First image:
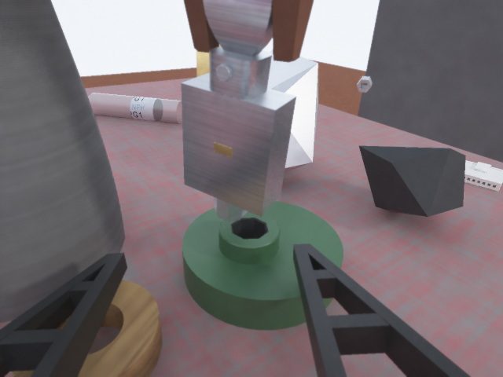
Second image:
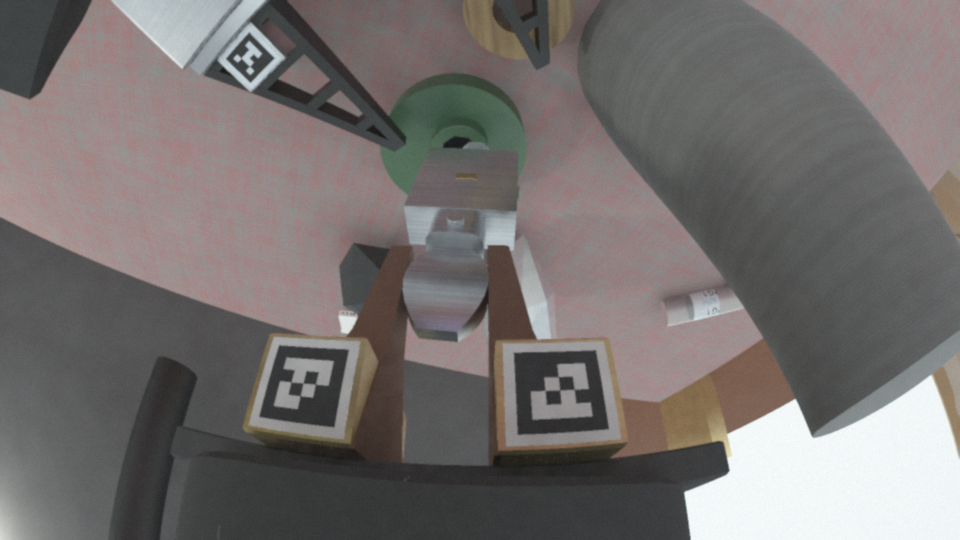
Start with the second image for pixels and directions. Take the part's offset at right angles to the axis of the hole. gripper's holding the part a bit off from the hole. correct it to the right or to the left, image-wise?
to the left
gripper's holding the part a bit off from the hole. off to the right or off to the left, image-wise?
to the right
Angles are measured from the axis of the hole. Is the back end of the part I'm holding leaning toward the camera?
Yes.
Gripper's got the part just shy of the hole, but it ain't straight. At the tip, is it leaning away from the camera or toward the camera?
Away
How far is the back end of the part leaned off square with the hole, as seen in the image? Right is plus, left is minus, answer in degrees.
-6°
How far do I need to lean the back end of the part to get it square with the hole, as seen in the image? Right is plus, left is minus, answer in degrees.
6°
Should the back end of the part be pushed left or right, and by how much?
Right, 6°
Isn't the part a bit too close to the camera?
Yes
